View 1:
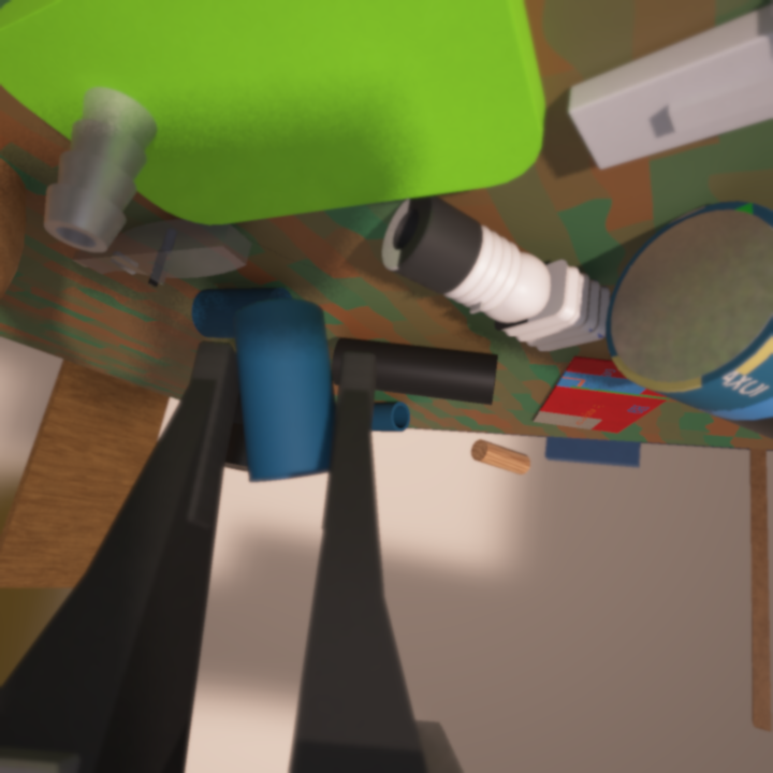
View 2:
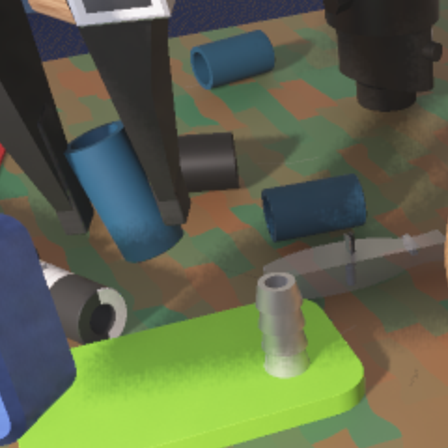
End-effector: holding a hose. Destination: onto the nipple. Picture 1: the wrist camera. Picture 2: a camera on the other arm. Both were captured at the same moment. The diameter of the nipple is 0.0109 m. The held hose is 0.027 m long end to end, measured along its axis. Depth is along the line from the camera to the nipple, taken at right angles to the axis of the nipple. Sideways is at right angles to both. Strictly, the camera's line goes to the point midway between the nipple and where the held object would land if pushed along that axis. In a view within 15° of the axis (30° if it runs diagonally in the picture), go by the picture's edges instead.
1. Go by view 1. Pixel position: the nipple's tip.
(76, 237)
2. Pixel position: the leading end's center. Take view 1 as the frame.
(279, 315)
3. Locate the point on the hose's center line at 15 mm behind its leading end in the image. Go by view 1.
(289, 401)
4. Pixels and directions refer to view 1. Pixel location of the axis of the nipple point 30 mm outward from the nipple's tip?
(4, 431)
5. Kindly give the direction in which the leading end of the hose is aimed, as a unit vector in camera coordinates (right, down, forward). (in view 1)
[-0.15, -0.97, 0.20]
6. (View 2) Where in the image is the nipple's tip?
(276, 281)
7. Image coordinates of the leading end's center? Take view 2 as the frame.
(154, 246)
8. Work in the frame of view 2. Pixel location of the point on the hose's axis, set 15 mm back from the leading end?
(122, 187)
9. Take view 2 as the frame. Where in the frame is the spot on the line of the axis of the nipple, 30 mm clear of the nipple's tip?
(259, 154)
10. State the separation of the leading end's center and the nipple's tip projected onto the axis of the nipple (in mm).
2 mm
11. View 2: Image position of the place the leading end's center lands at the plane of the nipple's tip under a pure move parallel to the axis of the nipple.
(156, 255)
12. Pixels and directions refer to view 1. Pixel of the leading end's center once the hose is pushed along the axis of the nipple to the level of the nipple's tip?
(282, 302)
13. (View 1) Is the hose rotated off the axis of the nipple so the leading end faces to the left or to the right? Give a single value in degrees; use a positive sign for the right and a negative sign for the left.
-18
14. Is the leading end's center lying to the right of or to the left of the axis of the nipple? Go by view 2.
Left
